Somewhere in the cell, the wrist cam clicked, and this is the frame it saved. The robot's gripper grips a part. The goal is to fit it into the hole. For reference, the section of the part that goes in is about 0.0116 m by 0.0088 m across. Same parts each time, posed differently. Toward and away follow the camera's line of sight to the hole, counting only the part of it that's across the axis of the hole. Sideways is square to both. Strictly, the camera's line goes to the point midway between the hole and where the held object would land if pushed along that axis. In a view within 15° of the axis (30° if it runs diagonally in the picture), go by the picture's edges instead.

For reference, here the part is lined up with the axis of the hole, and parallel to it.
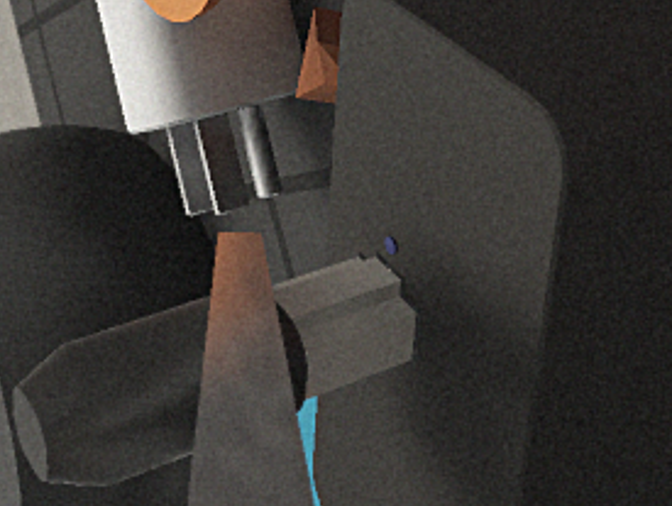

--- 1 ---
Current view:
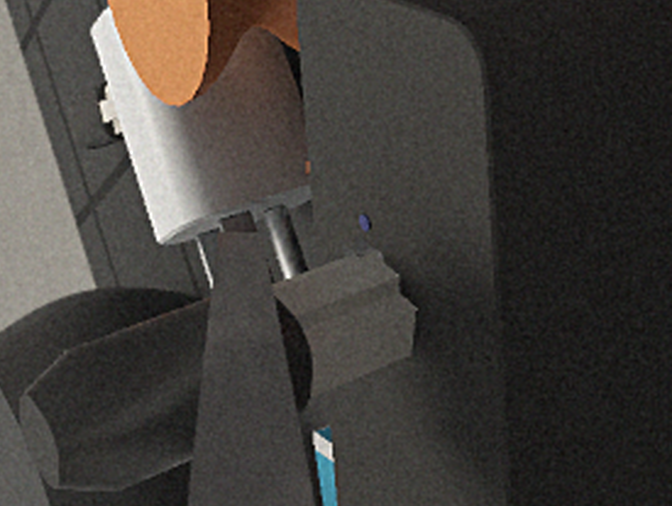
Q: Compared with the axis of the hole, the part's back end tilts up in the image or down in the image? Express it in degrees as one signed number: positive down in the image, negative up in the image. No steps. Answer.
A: 3

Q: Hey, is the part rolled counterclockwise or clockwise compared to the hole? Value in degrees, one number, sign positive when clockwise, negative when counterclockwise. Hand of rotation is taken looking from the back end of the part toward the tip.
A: 13
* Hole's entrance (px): (371, 289)
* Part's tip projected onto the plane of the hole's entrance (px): (390, 300)
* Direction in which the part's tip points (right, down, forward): [0.85, -0.19, 0.50]

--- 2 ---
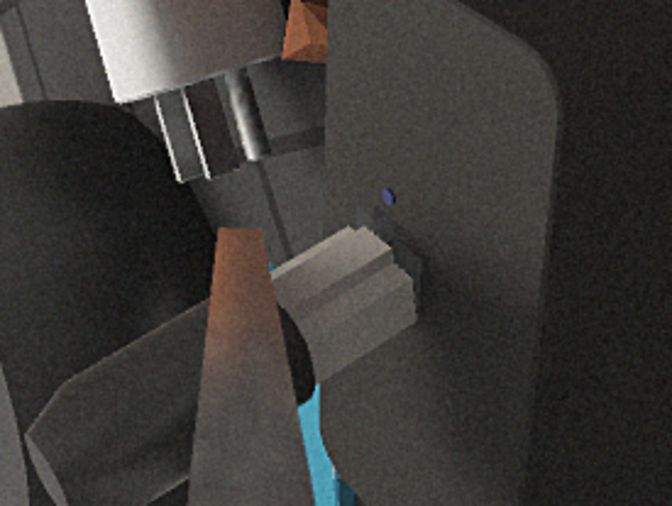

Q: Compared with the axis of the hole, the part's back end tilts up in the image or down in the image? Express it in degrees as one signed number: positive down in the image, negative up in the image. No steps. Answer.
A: 8

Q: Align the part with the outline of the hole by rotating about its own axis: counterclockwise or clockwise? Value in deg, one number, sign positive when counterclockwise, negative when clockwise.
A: 0
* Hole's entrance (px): (387, 257)
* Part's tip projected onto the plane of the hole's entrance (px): (398, 265)
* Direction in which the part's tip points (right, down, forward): [0.83, -0.38, 0.41]

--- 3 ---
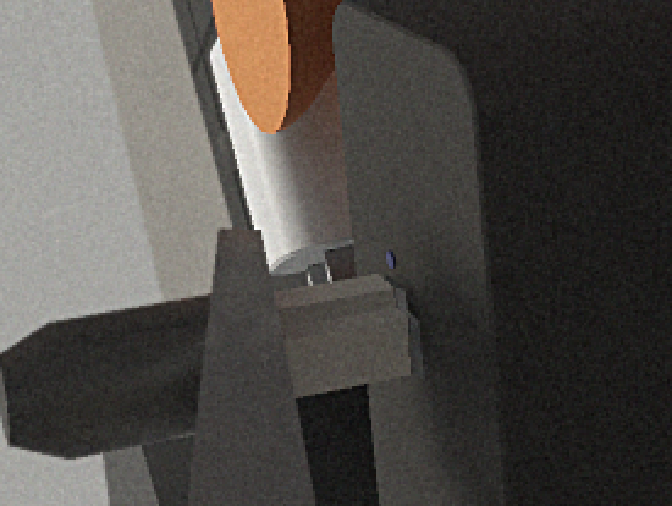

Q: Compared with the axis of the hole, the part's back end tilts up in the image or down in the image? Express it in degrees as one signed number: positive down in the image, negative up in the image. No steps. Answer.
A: -3

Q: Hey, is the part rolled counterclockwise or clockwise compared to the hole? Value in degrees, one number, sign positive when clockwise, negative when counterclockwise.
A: -2
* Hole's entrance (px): (399, 329)
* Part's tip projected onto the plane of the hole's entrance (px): (404, 323)
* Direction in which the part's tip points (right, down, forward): [0.96, -0.10, 0.28]

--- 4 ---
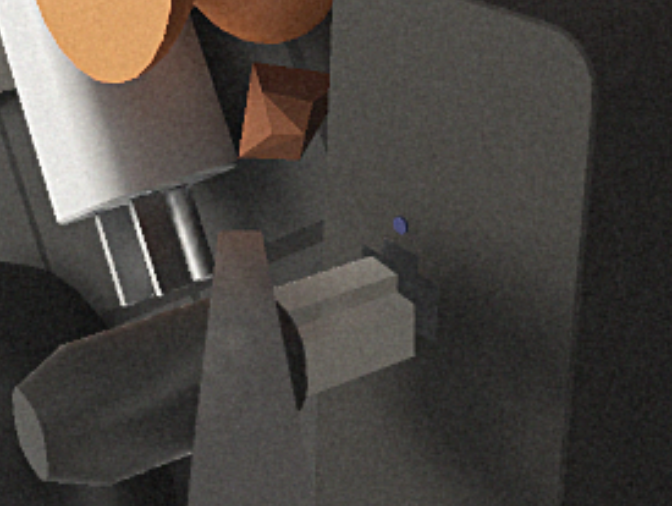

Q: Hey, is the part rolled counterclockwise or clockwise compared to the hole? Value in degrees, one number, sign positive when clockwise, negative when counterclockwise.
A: 0
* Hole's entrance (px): (398, 292)
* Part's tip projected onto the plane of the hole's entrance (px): (394, 303)
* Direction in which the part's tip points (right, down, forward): [0.88, -0.18, 0.45]

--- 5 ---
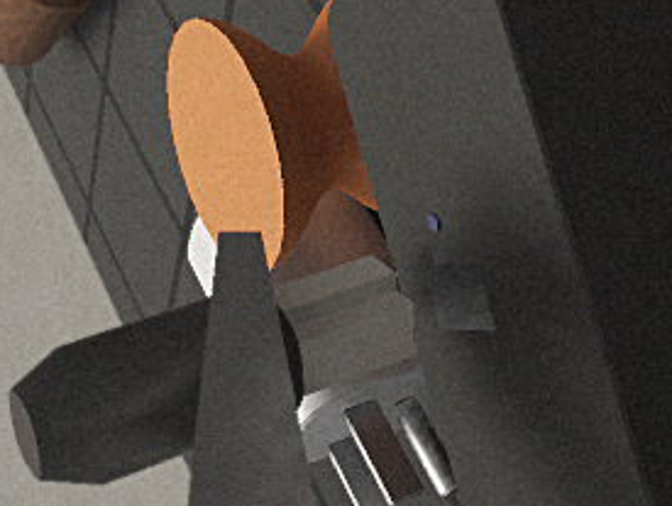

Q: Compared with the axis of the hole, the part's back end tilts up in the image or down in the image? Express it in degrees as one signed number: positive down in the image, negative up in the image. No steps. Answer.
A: 0

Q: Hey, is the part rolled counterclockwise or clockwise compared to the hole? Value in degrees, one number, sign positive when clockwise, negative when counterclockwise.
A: 26
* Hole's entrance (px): (457, 297)
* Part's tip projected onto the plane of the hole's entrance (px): (427, 291)
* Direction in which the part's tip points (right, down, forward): [0.89, -0.19, 0.41]

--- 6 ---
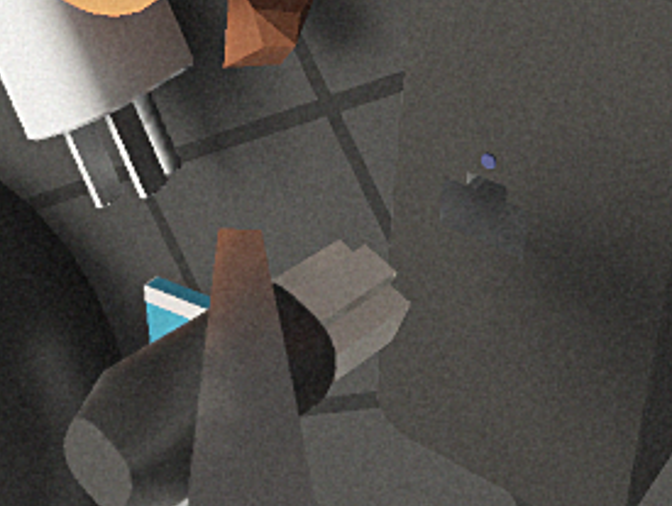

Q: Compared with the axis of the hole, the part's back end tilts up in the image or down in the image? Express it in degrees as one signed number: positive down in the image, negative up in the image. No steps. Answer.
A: -6

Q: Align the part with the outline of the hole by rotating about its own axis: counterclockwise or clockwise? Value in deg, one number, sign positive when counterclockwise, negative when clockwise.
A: 17
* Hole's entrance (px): (482, 217)
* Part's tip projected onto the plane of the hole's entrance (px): (452, 211)
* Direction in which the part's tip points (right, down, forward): [0.67, -0.21, 0.71]

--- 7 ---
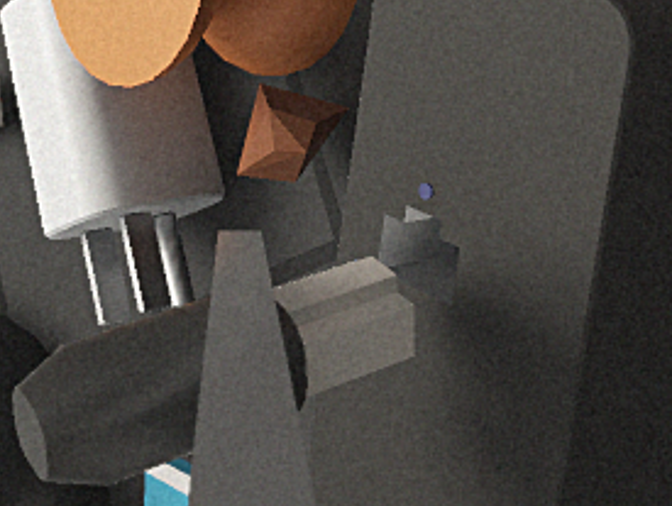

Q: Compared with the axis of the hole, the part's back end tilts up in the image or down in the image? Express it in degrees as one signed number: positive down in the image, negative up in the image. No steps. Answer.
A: 6

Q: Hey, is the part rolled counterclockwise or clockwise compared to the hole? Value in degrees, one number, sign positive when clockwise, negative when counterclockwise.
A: 3
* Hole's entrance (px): (417, 258)
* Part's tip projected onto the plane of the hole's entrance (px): (440, 294)
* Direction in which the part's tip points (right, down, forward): [0.88, -0.18, 0.45]
